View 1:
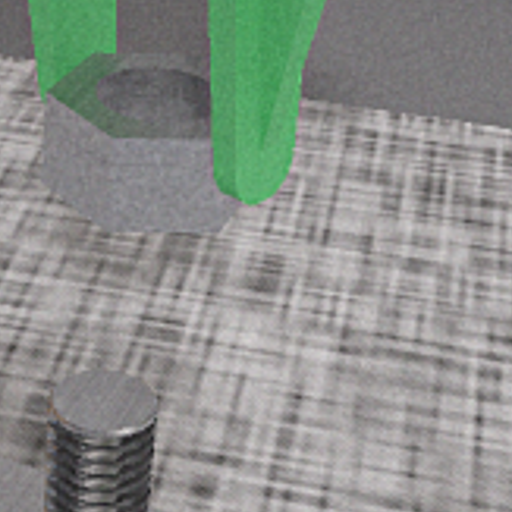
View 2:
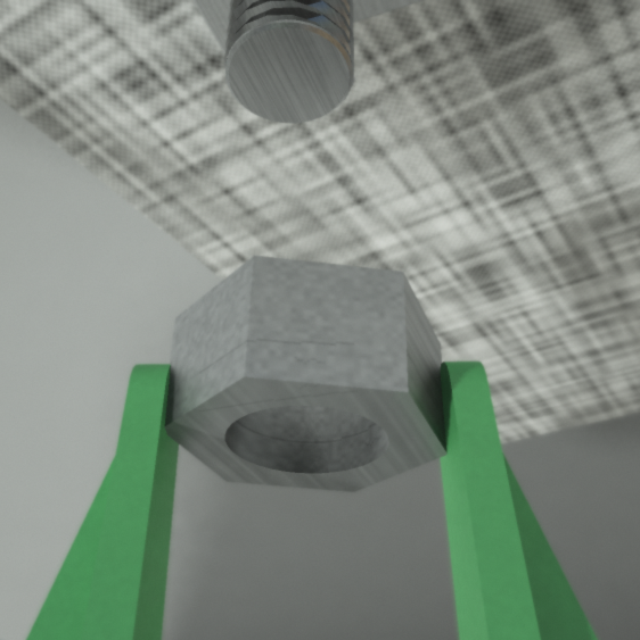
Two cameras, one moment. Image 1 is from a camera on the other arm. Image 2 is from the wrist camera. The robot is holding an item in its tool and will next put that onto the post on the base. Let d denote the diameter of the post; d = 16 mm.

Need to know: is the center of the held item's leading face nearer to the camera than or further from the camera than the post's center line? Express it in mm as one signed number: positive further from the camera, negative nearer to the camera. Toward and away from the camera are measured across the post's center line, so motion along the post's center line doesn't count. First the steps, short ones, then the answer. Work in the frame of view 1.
View 1: leading end at x=149, y=185, post at x=103, y=399
View 2: leading end at x=310, y=329, post at x=288, y=78
Let g be the gap along the axis, d the offset away from view 1's camera, and s the offset to the right in view 1
s ≈ 4.3 mm
In view 1 it looks 29.2 mm out along the axis: 0.8 g + 0.6 d - 0.01 s = 29.2
In view 2 it looks 3.7 mm across the axis (right is positive): 0.72 d - 0.69 s = 3.7
Solving: g = 29.6 mm, d = 9.3 mm
Answer: 9.3
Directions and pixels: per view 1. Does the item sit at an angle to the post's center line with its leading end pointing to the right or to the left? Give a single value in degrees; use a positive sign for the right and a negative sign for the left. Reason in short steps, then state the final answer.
Leading end at x=149, y=185
10 mm back along its center line: x=156, y=119
If it were straight, that would be at x=154, y=119
The difference has a component of 1.6 px to the right
At about 7.59 px/mm, that's 1.6 / 7.59 = 0.2 mm
Its rear end leans asin(0.2 / 10) = 1° that way, so its leading end points to the left
Answer: -1
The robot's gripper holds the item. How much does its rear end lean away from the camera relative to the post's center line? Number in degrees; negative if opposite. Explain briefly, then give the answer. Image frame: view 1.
Leading end at x=149, y=185
10 mm back along its center line: x=156, y=119
If it were straight, that would be at x=154, y=119
The difference has a component of 0.2 px further from the camera
At about 3.4 px/mm, that's 0.2 / 3.4 = 0.1 mm
Its rear end leans asin(0.1 / 10) = 1° that way, so its leading end points nearer to the camera
Answer: 1
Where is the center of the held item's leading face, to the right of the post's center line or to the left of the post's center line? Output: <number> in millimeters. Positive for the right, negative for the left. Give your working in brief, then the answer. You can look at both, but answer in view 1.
Leading end at x=149, y=185, post at x=103, y=399
Gap along the axis ≈ 29.6 mm
Pushed straight on, it lands at x=135, y=364
Its miss has a component of 30.1 px to the right
Scale that way ≈ 6.99 px/mm
Offset = 30.1 / 6.99 = 4.3 mm
Answer: 4.3
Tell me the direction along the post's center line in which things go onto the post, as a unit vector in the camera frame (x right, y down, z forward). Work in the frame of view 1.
[-0.05, 0.84, 0.55]
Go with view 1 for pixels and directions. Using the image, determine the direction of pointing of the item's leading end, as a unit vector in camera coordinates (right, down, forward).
[-0.07, 0.84, 0.54]
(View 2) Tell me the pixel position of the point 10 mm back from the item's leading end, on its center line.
x=307, y=410
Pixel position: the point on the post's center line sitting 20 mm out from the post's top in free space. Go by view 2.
x=283, y=204
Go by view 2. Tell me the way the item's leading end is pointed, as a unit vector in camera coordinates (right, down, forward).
[0.03, -0.85, 0.53]
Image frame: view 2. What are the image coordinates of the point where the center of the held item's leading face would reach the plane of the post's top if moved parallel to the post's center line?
x=314, y=137
